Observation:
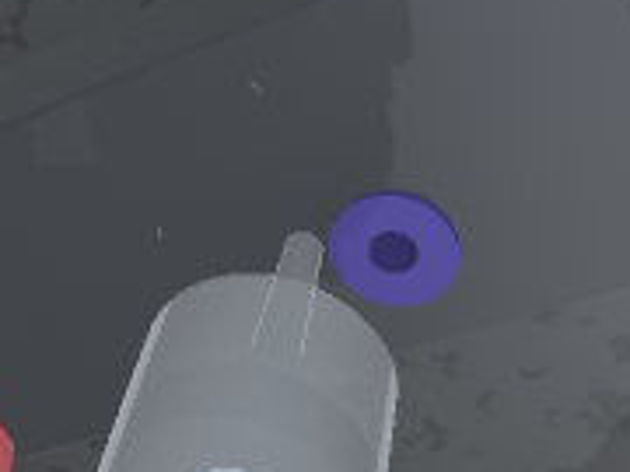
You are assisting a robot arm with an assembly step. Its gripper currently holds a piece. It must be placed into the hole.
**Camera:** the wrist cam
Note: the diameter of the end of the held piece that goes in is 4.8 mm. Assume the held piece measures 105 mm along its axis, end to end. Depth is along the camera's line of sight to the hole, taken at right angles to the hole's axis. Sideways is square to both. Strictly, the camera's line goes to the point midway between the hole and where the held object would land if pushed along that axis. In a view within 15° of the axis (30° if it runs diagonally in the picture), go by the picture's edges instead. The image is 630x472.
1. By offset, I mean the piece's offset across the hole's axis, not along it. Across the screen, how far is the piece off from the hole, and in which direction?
9 mm to the left

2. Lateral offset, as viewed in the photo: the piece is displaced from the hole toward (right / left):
Left

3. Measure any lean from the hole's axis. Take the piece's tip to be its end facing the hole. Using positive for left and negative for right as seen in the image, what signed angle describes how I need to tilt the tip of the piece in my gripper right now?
-2°

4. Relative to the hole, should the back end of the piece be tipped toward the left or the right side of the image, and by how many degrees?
Toward the left side, 2 degrees

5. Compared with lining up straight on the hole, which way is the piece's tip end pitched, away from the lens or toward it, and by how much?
Toward the lens, 2°

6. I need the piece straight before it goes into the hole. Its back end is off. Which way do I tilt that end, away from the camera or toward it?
Toward the camera.

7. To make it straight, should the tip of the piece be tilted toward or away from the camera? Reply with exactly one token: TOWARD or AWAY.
AWAY
